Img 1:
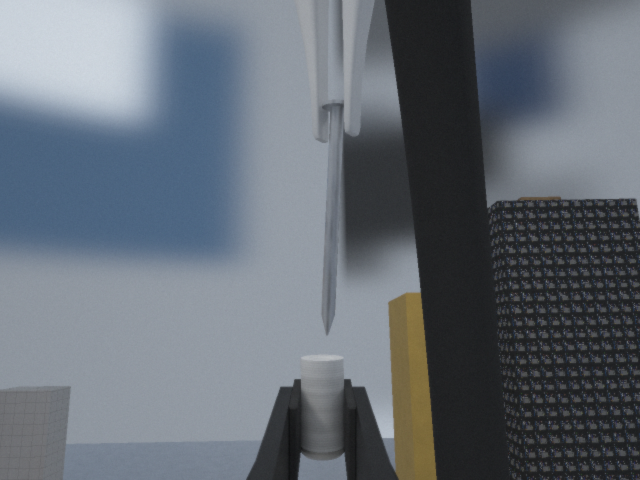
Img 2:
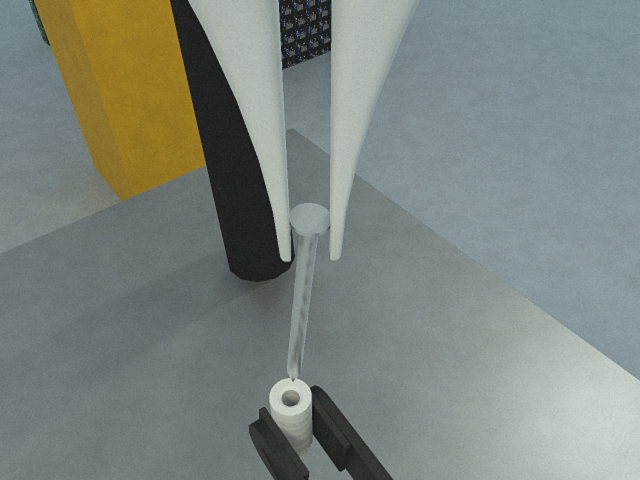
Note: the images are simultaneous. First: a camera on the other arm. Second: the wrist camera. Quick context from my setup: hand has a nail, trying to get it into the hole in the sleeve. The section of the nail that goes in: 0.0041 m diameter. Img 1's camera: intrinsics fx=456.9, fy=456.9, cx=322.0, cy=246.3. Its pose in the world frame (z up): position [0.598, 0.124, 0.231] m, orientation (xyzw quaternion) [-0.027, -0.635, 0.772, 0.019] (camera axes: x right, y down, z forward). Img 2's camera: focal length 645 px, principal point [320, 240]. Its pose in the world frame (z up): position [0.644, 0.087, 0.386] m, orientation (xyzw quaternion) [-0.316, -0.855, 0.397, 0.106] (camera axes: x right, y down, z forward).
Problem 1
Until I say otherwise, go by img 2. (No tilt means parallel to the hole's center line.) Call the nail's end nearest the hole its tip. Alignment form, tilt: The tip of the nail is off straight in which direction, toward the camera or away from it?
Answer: The tip is off straight by 2.6° away from the camera.
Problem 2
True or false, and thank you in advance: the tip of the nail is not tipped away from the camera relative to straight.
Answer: False
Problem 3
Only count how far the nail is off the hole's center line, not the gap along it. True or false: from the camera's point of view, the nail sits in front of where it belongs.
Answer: False
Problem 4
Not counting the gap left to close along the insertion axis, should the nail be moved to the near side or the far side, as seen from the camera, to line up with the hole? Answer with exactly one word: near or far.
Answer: near
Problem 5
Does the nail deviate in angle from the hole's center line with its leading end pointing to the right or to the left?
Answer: Left
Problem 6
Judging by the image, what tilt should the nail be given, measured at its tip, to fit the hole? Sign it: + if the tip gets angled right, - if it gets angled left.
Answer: 4.9°
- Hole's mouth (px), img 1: [322, 357]
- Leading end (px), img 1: [327, 335]
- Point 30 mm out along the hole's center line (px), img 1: [321, 255]
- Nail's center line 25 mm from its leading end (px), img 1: [330, 250]
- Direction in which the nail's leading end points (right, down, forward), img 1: [-0.05, 1.00, -0.01]
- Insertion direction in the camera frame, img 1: [0.01, 1.00, -0.09]
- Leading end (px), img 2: [292, 380]
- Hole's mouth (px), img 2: [290, 396]
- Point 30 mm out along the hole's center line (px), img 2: [286, 336]
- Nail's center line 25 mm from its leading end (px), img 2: [298, 332]
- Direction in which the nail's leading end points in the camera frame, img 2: [-0.09, 0.67, 0.74]
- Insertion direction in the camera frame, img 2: [0.00, 0.70, 0.72]
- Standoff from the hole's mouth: 0.0064 m
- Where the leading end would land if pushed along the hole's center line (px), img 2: [293, 392]
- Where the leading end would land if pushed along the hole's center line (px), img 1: [327, 357]
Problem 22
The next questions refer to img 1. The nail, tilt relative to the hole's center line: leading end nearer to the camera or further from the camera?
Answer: Further
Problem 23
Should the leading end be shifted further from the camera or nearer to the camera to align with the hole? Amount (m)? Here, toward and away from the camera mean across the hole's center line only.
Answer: 0.0006 m nearer
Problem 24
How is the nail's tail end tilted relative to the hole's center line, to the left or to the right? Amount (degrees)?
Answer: 3.0° right
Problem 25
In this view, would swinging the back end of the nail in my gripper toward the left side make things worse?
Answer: No
